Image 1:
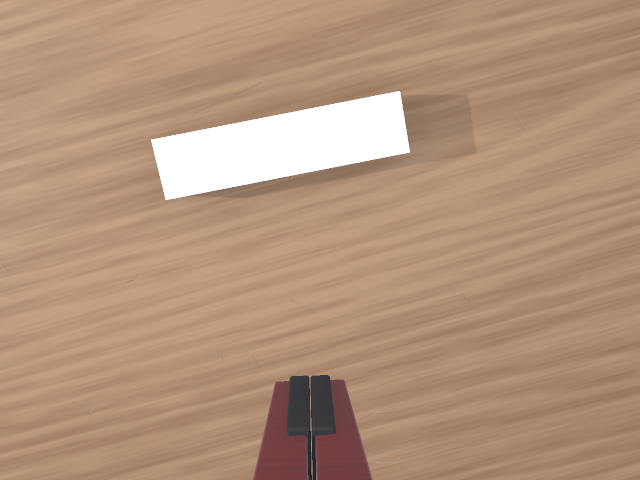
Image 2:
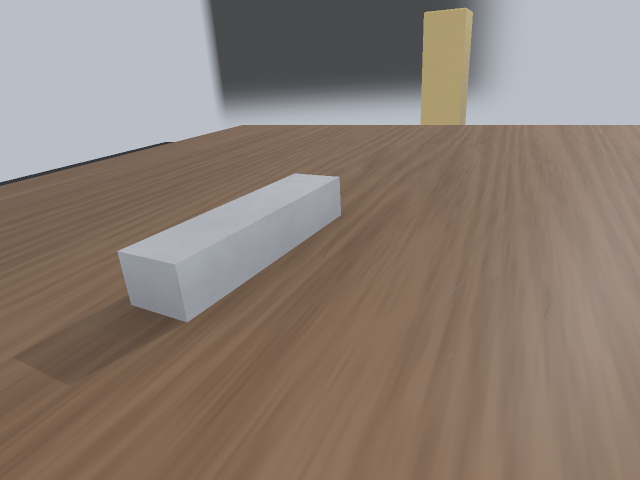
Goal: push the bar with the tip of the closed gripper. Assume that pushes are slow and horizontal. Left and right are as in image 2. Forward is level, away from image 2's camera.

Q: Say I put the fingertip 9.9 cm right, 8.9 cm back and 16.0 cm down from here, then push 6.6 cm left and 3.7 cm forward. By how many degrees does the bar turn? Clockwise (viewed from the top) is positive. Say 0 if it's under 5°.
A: 32
